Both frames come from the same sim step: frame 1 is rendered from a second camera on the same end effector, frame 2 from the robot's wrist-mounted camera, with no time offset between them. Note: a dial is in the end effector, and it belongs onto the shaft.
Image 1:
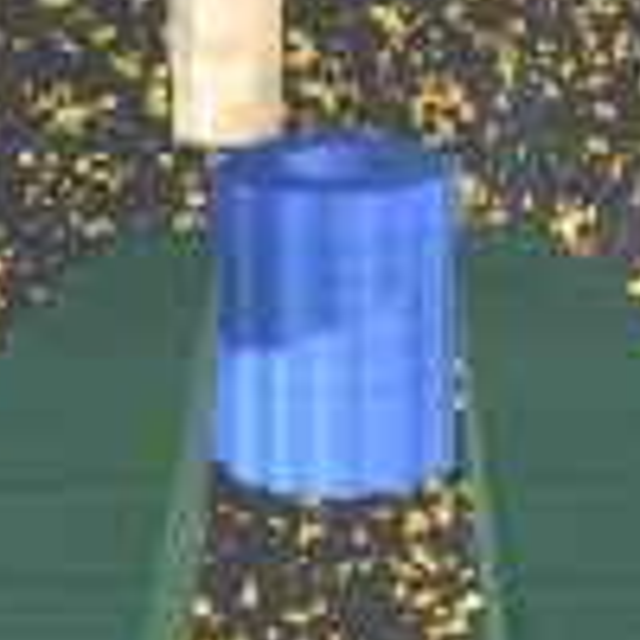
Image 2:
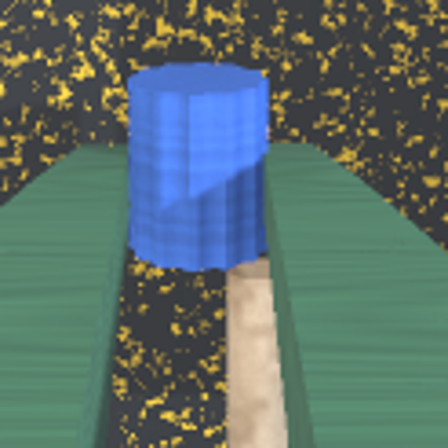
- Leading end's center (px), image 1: [334, 162]
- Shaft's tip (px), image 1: [227, 130]
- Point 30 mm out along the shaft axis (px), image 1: [235, 592]
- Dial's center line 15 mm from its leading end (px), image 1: [335, 394]
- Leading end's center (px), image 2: [198, 247]
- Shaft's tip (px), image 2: [258, 268]
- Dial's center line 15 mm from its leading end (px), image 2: [198, 113]
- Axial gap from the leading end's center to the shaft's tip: 2.3 mm
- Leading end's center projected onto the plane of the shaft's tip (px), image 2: [198, 266]
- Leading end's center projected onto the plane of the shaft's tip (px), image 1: [334, 127]
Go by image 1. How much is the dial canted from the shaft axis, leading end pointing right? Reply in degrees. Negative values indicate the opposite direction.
0
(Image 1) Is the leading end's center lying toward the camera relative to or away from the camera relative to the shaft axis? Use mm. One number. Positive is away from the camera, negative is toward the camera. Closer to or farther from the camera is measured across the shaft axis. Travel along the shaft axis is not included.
+0.6
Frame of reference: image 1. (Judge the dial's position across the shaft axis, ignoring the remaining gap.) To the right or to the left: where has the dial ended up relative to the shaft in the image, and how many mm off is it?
To the right, 6.5 mm
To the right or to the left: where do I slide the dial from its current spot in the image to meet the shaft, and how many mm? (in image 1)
To the left, 6.5 mm
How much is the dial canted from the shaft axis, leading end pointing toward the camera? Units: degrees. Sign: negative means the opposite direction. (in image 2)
0
